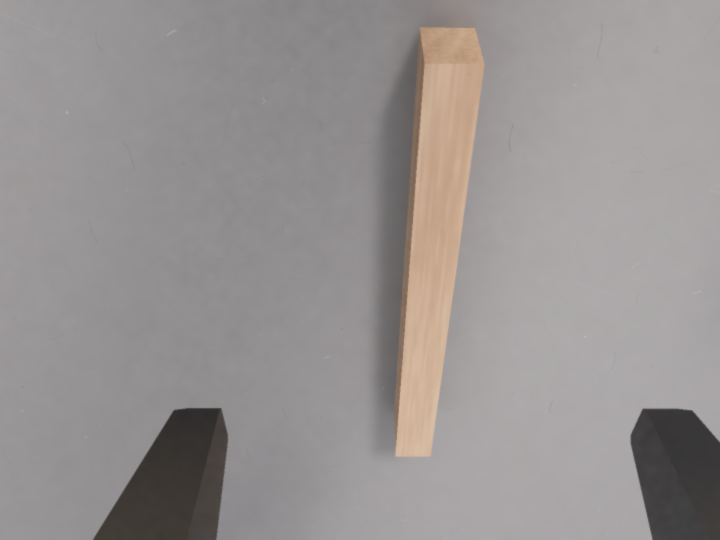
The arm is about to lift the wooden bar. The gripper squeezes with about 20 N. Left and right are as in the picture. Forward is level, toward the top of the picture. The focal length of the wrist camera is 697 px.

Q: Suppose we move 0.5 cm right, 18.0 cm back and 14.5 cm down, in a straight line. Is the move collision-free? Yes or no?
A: Yes

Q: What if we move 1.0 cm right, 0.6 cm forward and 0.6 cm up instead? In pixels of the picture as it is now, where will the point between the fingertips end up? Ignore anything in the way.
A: (505, 433)

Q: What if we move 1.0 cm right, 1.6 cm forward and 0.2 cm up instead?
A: (513, 369)

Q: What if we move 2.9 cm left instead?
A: (243, 421)
